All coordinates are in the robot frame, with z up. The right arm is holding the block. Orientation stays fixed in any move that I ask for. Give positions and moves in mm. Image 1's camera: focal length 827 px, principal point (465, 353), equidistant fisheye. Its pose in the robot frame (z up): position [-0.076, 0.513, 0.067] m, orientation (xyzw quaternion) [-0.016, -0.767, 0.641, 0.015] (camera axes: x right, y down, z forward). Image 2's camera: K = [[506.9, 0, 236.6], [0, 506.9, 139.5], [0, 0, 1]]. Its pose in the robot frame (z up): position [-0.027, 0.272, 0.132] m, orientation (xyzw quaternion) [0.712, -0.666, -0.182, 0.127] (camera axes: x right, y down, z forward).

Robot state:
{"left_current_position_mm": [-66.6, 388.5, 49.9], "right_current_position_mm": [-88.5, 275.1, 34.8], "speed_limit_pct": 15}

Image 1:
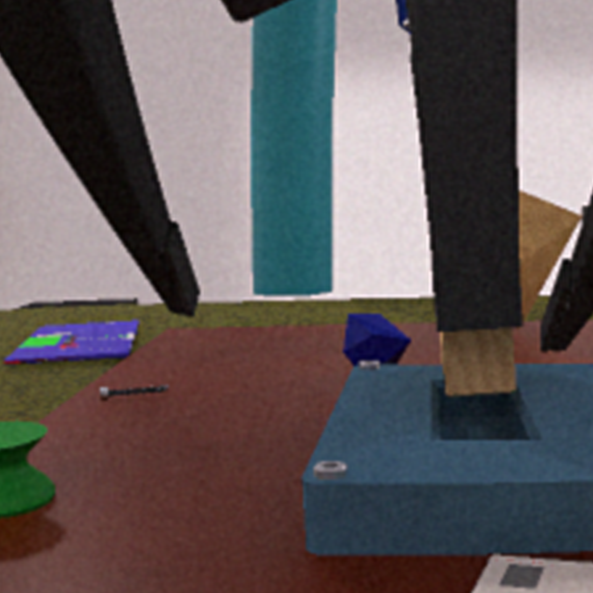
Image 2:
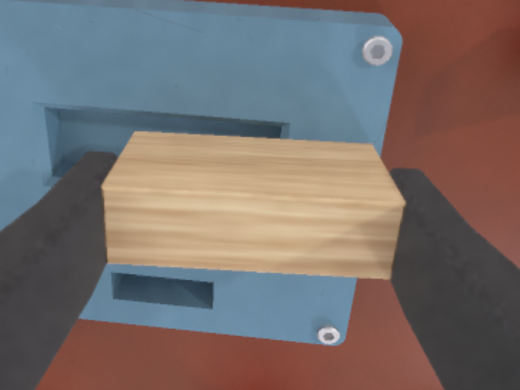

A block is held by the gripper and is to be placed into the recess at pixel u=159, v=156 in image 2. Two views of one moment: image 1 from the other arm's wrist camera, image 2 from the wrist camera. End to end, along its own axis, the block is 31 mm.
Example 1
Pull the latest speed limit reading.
15%
